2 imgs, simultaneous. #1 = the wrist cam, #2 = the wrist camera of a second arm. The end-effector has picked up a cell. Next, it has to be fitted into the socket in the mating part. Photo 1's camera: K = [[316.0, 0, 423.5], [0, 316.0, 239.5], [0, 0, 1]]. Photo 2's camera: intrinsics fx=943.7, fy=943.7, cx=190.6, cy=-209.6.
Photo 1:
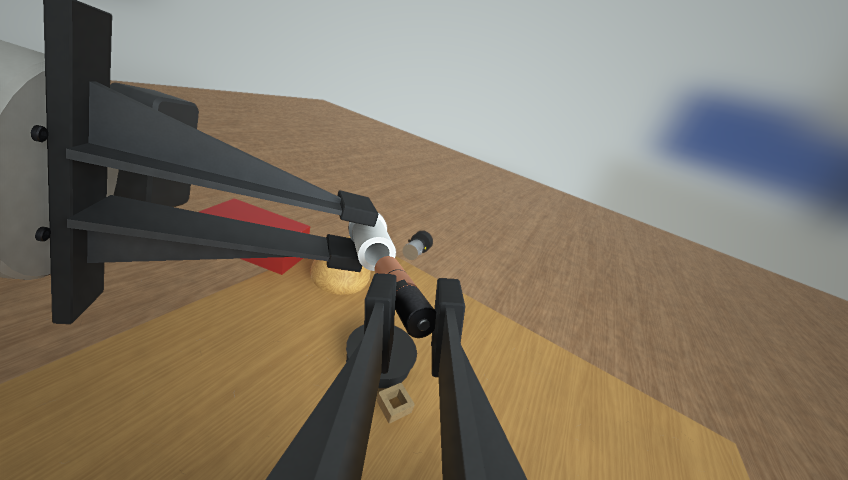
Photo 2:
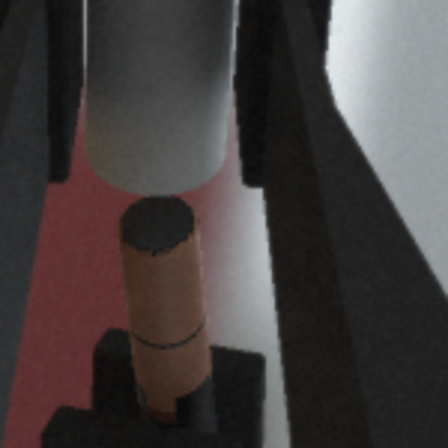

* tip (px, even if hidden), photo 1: (386, 267)
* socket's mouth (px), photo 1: (377, 254)
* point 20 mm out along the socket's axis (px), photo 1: (385, 276)
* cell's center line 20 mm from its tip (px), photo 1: (400, 288)
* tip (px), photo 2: (157, 221)
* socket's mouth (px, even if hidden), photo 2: (155, 146)
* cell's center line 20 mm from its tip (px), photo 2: (169, 340)
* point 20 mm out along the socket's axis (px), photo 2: (150, 277)
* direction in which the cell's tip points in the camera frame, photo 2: [-0.07, -0.95, -0.32]
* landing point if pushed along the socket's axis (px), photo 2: (160, 137)
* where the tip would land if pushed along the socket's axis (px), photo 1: (381, 253)

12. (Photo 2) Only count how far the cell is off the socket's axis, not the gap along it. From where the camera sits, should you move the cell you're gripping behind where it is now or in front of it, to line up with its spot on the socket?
In front

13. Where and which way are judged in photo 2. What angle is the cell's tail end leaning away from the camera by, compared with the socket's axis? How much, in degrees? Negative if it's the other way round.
1

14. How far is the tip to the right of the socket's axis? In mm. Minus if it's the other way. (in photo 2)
0.6
